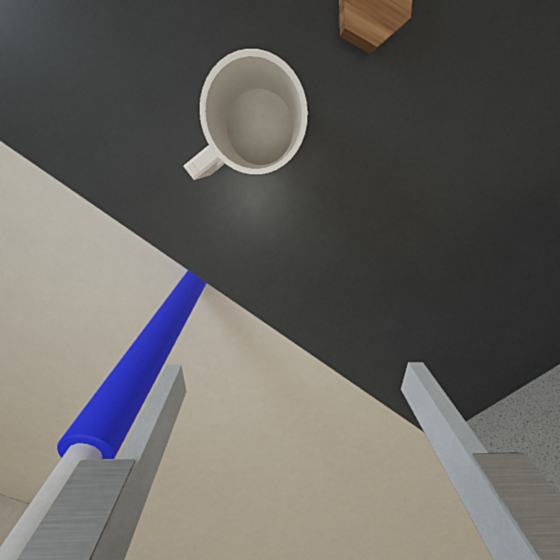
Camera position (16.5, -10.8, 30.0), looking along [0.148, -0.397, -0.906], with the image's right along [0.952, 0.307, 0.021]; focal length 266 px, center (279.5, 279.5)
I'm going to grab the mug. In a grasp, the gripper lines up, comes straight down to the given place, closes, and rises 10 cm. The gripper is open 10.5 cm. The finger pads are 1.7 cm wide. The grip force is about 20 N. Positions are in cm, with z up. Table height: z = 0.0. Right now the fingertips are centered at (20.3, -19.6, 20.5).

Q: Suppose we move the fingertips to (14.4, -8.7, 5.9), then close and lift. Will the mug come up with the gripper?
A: Yes
